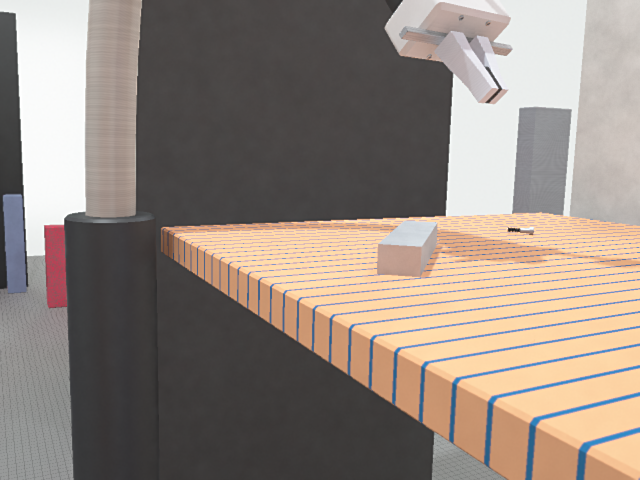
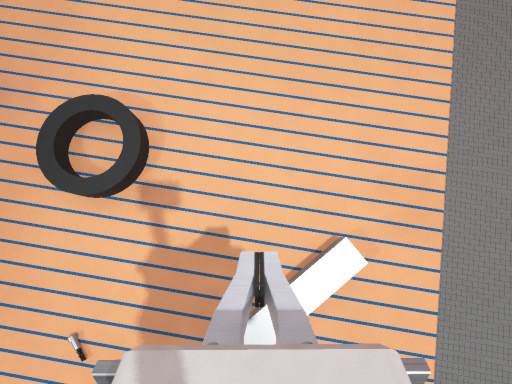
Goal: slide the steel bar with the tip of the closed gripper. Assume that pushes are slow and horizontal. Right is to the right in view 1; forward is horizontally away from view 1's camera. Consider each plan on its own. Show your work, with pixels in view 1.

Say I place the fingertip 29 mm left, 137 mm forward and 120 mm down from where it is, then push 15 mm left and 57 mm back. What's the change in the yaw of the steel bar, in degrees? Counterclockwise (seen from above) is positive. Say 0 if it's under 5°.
Center of mass: (411, 244)
Path: (423, 221) to (418, 228)
Looking along the push, its line passes 1 mm right of the center of mass.
That leaves almost no lever to turn it.
Answer: 0

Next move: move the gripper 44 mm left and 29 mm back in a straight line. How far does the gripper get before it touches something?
Path of the gripper's tip: (493, 96) to (447, 92)
Height above the table: 139 mm to 139 mm
Nothing is in the way.
Answer: All the way

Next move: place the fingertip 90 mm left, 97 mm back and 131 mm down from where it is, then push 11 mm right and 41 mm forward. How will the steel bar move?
Center of mass: (411, 244)
Path: (390, 274) to (398, 264)
Looking along the push, its line passes 1 mm left of the center of mass.
That leaves almost no lever to turn it.
Answer: It slides along with almost no turn.

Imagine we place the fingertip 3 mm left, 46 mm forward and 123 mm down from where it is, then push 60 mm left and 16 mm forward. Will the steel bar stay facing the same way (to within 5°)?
Center of mass: (411, 244)
Path: (468, 237) to (400, 233)
Looking along the push, its line passes 41 mm right of the center of mass.
Pushing on the right turns it counterclockwise.
Answer: No

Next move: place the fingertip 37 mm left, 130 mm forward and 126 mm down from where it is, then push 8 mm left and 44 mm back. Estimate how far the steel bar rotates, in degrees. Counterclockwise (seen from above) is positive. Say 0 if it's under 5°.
Center of mass: (411, 244)
Path: (417, 227) to (415, 233)
Looking along the push, its line passes 2 mm left of the center of mass.
That leaves almost no lever to turn it.
Answer: 0

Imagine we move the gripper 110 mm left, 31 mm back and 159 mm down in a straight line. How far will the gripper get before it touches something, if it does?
Path of the gripper's tip: (493, 96) to (354, 291)
Height above the table: 139 mm to -20 mm
After 136 mm, a finger hits the steel bar at (399, 236).
Answer: About 136 mm
